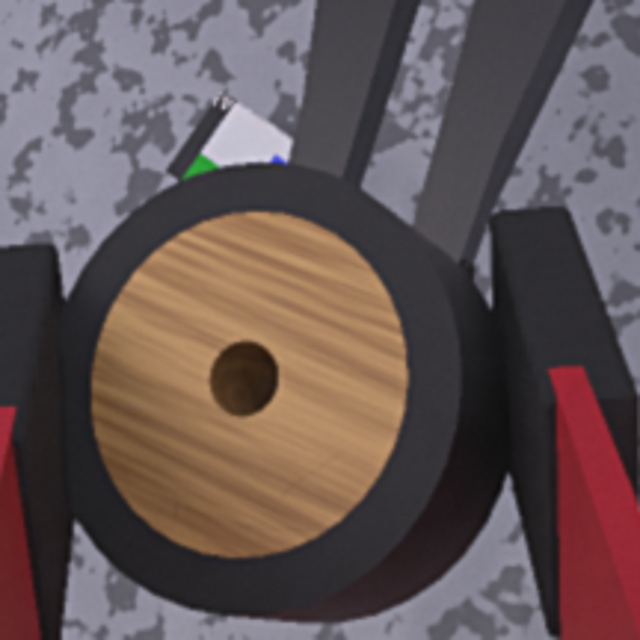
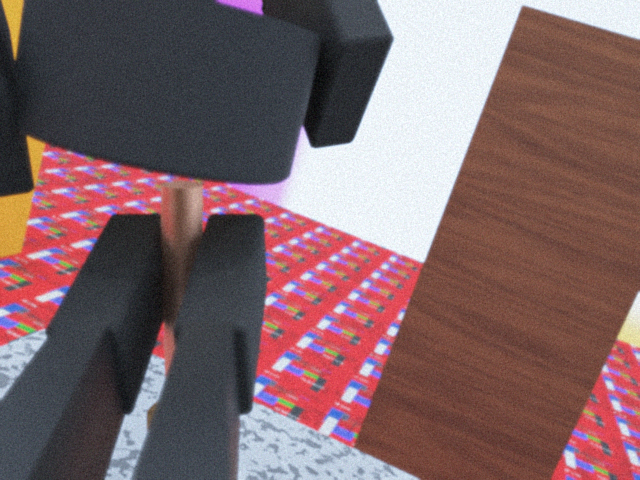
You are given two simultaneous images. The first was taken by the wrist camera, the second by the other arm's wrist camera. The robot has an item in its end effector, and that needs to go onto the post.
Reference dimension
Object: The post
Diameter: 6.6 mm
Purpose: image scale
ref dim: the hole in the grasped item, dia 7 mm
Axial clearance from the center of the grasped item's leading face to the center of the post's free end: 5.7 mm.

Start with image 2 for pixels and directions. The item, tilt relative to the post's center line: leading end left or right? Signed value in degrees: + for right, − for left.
-11.5
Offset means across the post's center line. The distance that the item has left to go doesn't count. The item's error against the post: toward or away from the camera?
Toward
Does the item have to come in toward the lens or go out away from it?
out
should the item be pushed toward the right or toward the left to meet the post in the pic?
toward the right
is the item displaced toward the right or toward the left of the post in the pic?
toward the left
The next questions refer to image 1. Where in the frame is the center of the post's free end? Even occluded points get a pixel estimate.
[293, 430]
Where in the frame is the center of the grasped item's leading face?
[321, 409]
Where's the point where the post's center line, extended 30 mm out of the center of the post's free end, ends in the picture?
[243, 393]
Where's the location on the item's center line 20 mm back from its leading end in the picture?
[251, 381]
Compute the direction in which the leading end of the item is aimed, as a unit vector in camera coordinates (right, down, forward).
[0.37, 0.36, 0.85]
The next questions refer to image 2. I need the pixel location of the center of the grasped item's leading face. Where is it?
[156, 149]
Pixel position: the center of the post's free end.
[181, 184]
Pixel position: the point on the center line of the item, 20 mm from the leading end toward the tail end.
[180, 16]
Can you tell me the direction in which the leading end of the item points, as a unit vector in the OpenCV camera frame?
[-0.23, 0.95, 0.22]
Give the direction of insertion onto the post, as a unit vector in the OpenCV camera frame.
[-0.04, 0.96, 0.26]
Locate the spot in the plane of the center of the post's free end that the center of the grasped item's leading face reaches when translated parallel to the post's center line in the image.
[157, 186]
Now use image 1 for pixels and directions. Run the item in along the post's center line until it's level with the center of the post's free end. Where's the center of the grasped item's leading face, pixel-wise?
[328, 416]
